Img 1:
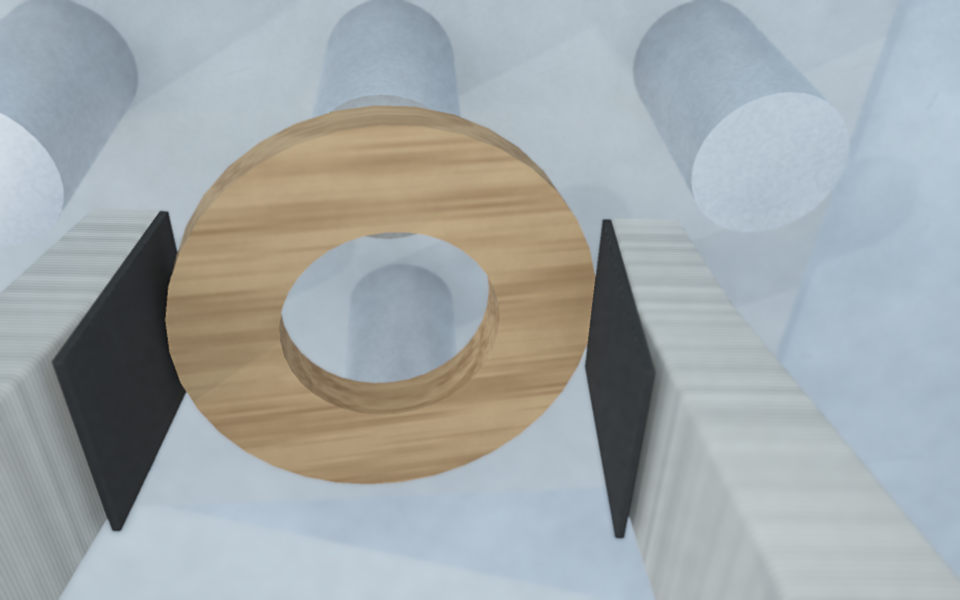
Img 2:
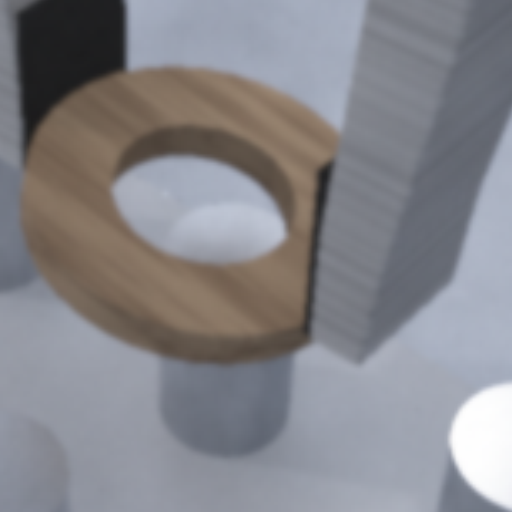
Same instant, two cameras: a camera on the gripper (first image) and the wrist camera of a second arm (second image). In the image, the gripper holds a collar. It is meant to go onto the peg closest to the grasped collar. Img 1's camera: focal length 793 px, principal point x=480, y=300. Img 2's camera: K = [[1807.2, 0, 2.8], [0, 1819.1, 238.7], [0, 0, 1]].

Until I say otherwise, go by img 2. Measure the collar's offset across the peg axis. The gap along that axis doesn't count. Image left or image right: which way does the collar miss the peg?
Image left

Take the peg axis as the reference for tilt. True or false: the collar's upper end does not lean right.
false

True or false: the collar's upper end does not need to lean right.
true

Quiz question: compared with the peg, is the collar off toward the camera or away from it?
Toward it

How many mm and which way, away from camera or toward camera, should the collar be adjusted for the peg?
8.3 mm away from the camera.
